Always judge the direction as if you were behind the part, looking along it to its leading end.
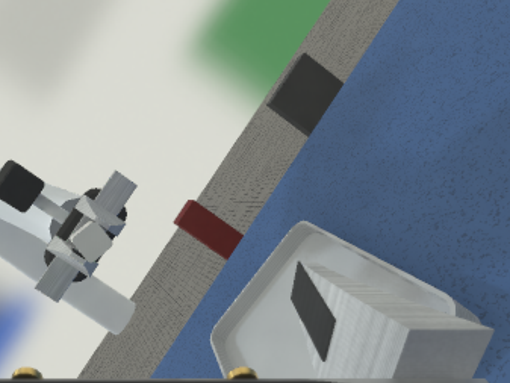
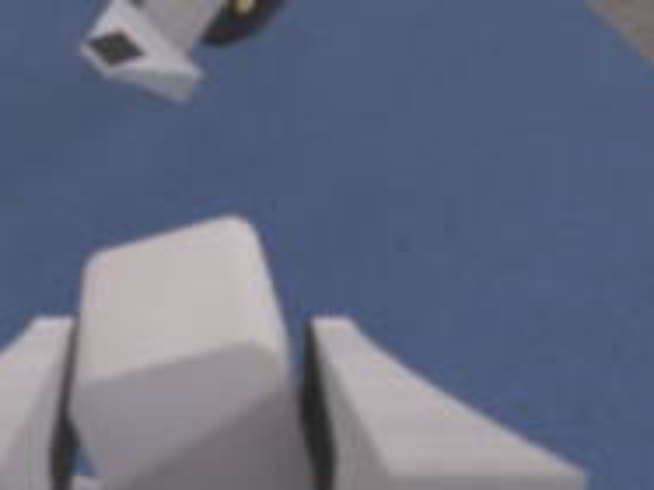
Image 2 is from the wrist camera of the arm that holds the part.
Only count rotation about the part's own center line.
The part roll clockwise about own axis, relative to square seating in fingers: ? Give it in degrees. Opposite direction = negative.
-17
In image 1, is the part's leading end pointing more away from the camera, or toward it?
Toward
